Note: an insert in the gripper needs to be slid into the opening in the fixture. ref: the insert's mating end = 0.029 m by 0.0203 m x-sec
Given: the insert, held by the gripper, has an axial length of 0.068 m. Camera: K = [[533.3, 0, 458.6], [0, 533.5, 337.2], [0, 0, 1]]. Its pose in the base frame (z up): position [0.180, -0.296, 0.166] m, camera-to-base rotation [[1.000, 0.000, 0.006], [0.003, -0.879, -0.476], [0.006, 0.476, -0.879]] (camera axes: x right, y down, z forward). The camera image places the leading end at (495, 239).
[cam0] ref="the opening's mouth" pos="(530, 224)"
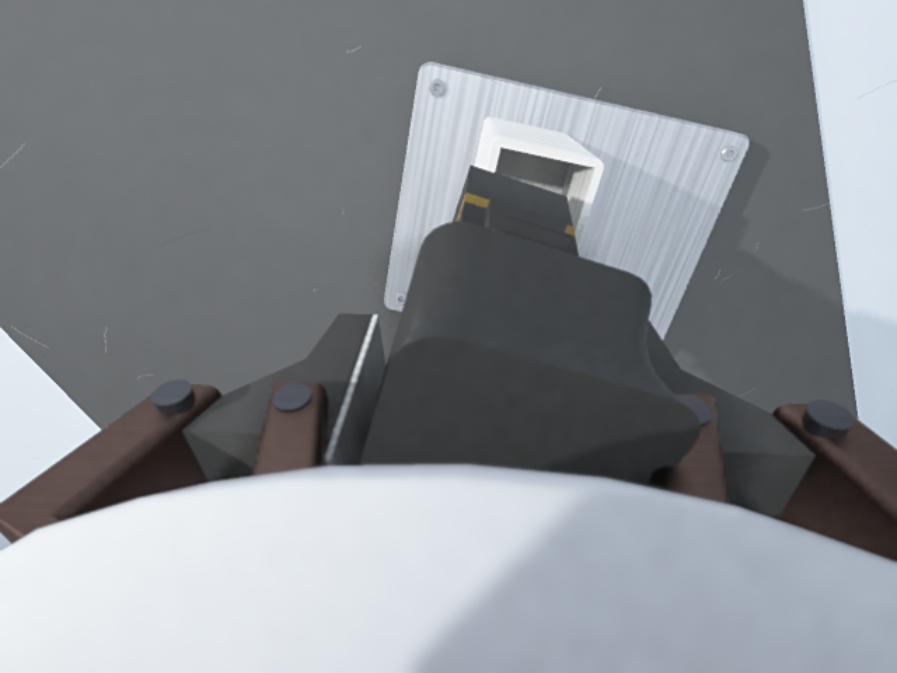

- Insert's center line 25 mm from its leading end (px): (492, 305)
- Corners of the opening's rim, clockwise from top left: (500, 147), (595, 167), (555, 292), (470, 276)
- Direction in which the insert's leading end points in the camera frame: [0.07, -0.62, 0.78]
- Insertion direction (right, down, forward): [-0.01, -0.48, 0.88]
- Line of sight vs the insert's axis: 27.9 deg
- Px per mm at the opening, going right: 4.6
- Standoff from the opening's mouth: 4.9 mm
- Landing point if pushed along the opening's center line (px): (493, 232)
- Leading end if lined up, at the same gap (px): (532, 231)

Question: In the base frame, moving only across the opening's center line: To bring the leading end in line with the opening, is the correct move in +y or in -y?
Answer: +y

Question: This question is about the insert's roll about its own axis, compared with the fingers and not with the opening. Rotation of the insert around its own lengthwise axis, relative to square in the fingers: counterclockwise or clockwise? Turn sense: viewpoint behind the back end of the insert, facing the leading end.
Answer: Clockwise

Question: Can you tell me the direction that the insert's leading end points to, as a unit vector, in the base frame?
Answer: [0.08, 0.17, -0.98]

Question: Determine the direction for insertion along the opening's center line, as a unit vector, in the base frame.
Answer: [0.00, 0.00, -1.00]

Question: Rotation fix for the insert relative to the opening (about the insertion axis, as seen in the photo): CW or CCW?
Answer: CCW

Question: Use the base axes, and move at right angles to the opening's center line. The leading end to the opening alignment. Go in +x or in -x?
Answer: +x

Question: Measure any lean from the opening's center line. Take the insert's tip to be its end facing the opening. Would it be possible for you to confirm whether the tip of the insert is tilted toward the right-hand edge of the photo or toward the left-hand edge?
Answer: It is tilted toward the right-hand edge.

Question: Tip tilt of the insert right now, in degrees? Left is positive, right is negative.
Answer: -7.6°

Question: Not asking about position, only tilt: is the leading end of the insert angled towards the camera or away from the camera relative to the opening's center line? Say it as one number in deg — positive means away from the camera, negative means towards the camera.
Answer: -7.9

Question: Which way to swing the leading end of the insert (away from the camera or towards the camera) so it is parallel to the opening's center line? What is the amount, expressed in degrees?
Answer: 7.9 deg away

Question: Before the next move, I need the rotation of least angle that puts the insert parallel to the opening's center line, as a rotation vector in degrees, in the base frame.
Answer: [-10, 5, 0]
